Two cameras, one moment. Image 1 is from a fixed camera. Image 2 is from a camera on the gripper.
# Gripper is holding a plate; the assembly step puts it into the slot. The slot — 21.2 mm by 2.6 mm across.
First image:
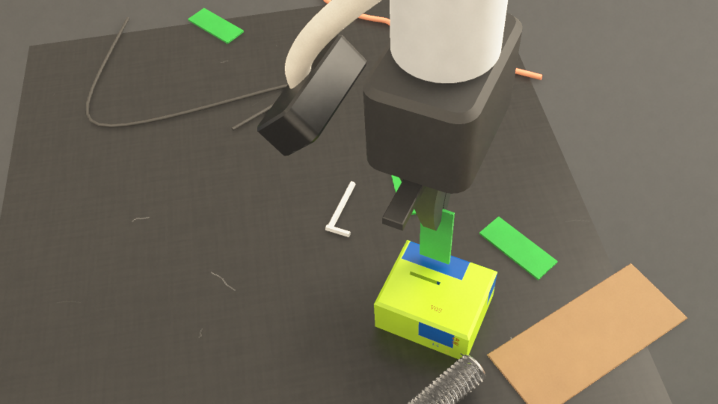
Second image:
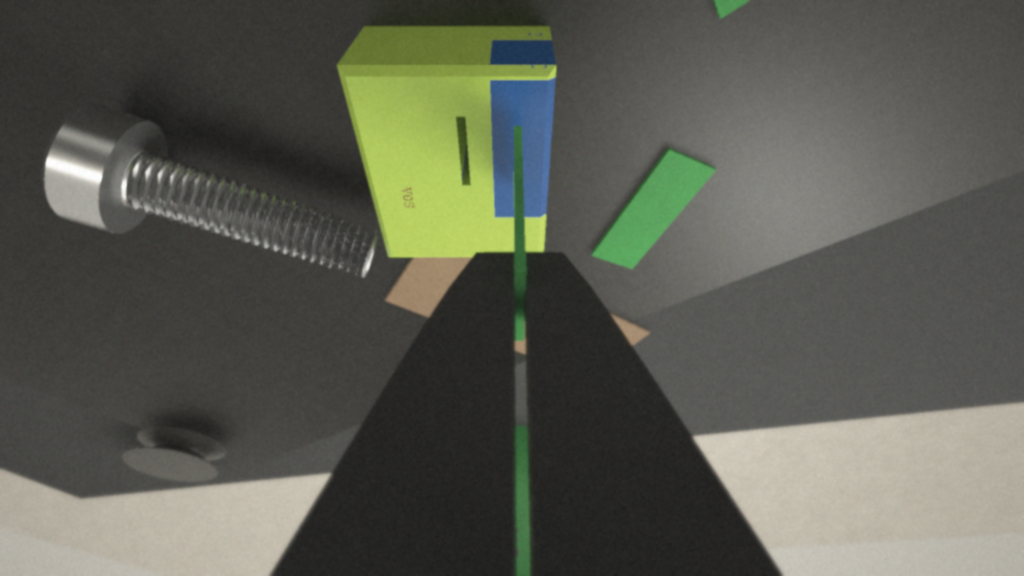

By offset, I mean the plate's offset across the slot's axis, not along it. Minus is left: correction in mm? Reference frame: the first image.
-6 mm
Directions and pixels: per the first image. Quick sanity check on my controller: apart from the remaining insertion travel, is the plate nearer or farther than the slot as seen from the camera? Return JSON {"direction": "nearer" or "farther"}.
{"direction": "farther"}
